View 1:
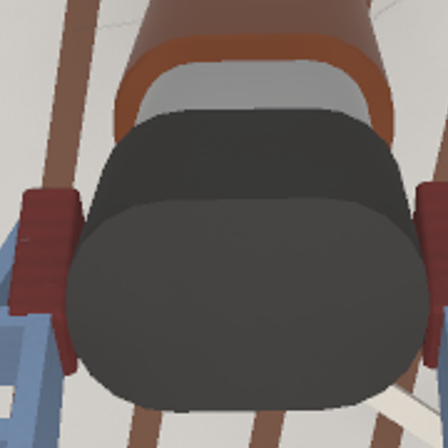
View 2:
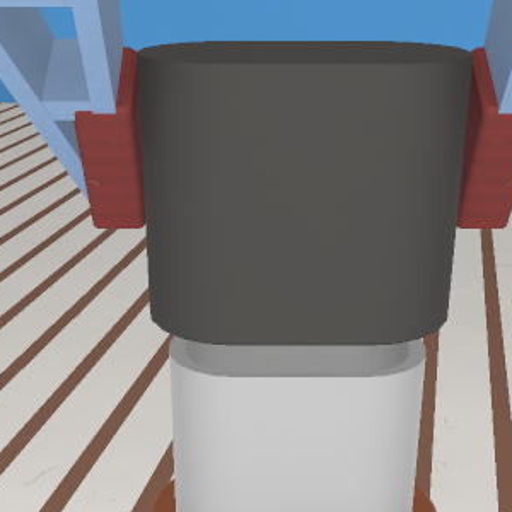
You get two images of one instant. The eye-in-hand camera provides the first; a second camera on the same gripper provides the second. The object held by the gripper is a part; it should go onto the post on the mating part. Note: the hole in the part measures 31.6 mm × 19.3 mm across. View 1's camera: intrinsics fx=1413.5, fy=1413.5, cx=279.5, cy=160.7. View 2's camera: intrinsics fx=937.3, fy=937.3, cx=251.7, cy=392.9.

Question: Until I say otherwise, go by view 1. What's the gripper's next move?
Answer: It's lined up and straight, so guide it straight on.
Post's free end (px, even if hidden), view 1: (251, 187)
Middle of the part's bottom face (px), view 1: (251, 200)
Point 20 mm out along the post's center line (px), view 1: (249, 254)
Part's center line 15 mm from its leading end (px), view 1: (249, 252)
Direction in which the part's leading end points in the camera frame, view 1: [-0.01, -0.33, 0.94]
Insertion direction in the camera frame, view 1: [-0.01, -0.33, 0.94]
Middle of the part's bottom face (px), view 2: (297, 309)
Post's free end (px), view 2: (296, 345)
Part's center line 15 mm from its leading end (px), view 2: (300, 181)
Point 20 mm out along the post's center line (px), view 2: (300, 177)
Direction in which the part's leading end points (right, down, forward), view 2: [0.00, 0.90, 0.44]
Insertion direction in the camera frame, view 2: [0.00, 0.90, 0.44]
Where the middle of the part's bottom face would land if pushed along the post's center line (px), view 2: (296, 345)
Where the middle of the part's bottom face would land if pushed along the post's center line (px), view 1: (251, 187)
